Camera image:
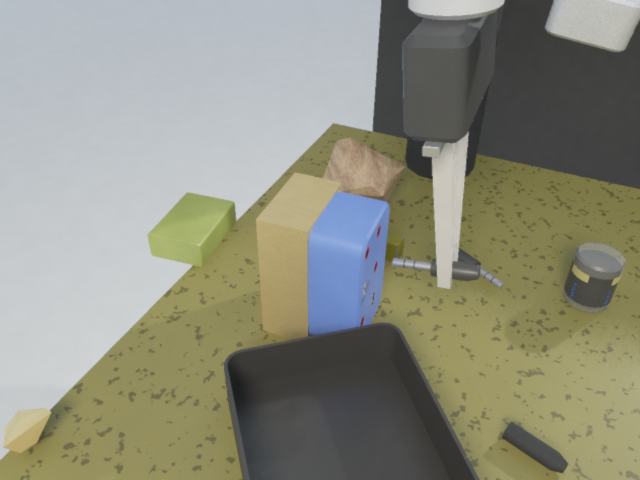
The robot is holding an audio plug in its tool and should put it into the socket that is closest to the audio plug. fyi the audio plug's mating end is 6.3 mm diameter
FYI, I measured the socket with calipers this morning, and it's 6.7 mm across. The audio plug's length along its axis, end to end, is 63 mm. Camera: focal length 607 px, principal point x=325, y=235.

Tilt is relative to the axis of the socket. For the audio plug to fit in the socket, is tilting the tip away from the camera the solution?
No

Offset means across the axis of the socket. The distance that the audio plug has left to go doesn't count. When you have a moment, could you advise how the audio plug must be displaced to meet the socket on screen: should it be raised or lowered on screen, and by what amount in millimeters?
Lowered, 6.5 mm

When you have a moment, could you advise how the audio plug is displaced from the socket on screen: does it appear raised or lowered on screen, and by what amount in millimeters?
Raised, 6.5 mm

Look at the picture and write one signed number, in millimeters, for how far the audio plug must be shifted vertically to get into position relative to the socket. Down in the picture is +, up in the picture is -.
+6.5 mm

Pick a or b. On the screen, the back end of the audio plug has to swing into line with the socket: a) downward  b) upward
a

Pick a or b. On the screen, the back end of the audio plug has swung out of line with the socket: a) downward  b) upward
b

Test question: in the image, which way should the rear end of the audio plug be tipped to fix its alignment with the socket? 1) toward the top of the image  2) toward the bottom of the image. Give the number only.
2
